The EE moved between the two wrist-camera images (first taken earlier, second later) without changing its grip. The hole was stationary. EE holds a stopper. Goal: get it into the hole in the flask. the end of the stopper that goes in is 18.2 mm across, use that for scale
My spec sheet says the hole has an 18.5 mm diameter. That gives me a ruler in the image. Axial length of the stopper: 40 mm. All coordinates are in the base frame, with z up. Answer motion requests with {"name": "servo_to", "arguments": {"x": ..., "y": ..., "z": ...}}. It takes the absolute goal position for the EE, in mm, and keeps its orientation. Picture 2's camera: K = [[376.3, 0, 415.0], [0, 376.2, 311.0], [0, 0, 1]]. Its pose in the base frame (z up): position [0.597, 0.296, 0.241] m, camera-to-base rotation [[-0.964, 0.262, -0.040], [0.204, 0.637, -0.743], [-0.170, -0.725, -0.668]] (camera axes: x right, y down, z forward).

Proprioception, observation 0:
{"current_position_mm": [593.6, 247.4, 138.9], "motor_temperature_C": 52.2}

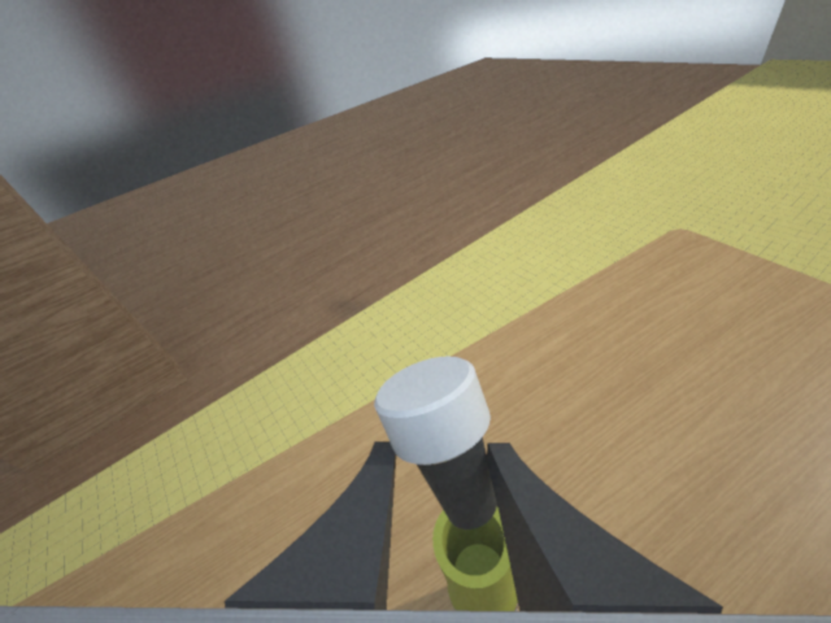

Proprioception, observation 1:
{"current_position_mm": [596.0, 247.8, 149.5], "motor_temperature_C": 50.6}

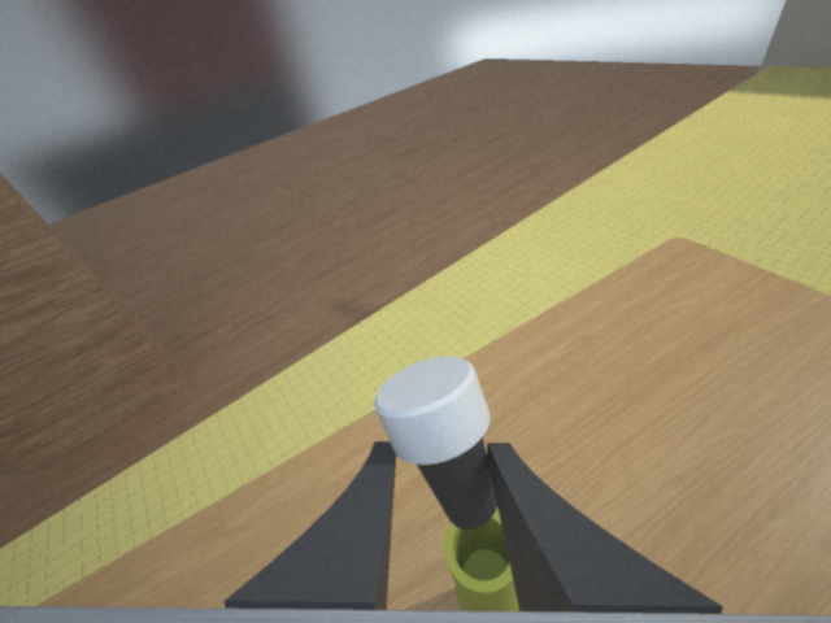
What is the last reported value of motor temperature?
50.6 C

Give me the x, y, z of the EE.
[596.0, 247.8, 149.5]

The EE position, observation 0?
[593.6, 247.4, 138.9]
